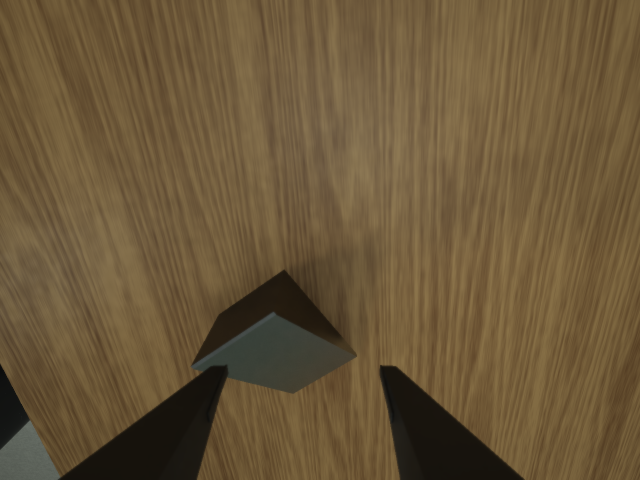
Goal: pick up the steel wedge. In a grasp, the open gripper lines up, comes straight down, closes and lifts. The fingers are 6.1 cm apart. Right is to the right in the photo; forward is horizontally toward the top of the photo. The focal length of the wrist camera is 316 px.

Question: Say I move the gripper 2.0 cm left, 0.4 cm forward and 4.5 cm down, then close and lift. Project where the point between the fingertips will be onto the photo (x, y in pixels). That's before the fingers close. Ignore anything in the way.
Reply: (270, 302)

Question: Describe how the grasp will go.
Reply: It slips out as the fingers close.

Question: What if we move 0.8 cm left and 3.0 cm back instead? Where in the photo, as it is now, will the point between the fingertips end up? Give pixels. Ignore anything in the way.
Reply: (287, 423)

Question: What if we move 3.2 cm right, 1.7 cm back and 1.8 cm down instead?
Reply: (373, 370)

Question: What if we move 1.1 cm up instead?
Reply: (302, 389)

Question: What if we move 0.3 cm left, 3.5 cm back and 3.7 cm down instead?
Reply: (302, 370)
